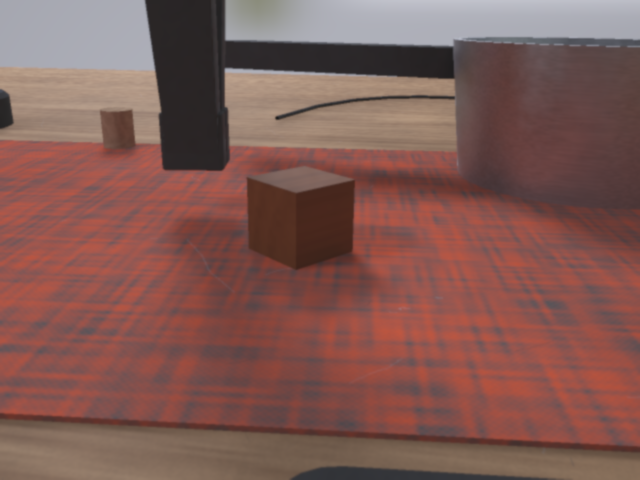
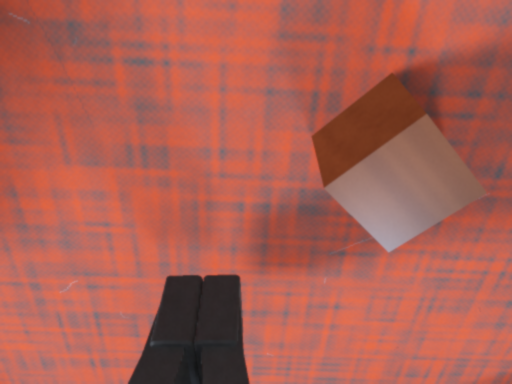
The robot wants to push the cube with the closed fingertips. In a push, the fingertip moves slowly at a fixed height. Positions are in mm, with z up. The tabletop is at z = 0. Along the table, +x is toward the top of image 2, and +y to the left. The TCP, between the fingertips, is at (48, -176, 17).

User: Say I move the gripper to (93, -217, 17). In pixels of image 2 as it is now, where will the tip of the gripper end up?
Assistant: (389, 150)

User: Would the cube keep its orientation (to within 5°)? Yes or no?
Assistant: No
